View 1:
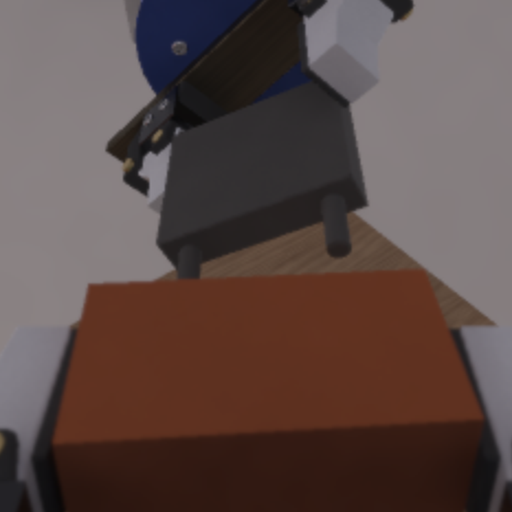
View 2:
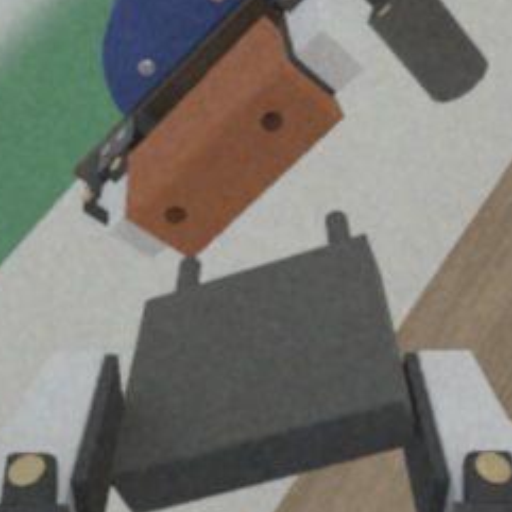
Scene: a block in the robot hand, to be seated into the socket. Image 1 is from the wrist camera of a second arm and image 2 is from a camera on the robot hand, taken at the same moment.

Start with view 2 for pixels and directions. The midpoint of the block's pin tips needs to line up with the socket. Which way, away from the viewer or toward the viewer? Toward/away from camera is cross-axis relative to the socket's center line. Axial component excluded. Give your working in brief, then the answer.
View 2: leading end at (262, 241), socket at (222, 169)
View 1: leading end at (260, 277), socket at (266, 308)
Let g be the gap along the axis, d the offset away from view 2's camera, and s the offset to the right in view 2
s ≈ 6.4 mm
In view 2 it looks 17.6 mm out along the axis: 0.55 g + 0.84 d - 0.03 s = 17.6
In view 1 it looks 6.4 mm out along the axis: 0.69 g - 0.6 d - 0.41 s = 6.4
Solving: g = 20.1 mm, d = 8.0 mm
So: toward
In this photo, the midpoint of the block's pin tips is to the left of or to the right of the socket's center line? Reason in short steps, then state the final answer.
Leading end at (262, 241), socket at (222, 169)
Gap along the axis ≈ 20.2 mm
Pushed straight in, it lands at (252, 191)
Its miss has a component of 25.5 px to the right
Scale that way ≈ 3.98 px/mm
Offset = 25.5 / 3.98 = 6.4 mm
So: right
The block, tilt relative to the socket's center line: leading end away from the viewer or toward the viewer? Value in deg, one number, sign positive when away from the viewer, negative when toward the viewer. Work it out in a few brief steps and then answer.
Leading end at (262, 241)
50 mm back along its center line: (261, 422)
If it were straight, that would be at (300, 429)
The difference has a component of 12.2 px toward the viewer
At about 3.91 px/mm, that's 12.2 / 3.91 = 3.1 mm
Its tail end leans asin(3.1 / 50) = 4° that way, so its leading end points away from the viewer
So: +4
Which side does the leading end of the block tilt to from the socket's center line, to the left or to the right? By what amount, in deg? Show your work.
Leading end at (262, 241)
50 mm back along its center line: (261, 422)
If it were straight, that would be at (300, 429)
The difference has a component of 36.7 px to the left
At about 6.02 px/mm, that's 36.7 / 6.02 = 6.1 mm
Its tail end leans asin(6.1 / 50) = 7° that way, so its leading end points to the right
So: 7° right
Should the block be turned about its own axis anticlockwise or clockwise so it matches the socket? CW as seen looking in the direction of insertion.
anticlockwise
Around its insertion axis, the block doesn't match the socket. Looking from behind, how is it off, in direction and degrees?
Clockwise by 26°
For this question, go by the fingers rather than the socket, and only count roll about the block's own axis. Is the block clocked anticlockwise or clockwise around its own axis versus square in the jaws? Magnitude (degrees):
21° anticlockwise
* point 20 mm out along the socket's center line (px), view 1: (259, 238)
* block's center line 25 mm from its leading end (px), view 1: (260, 197)
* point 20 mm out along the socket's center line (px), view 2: (229, 218)
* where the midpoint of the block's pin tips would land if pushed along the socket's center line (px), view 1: (266, 351)
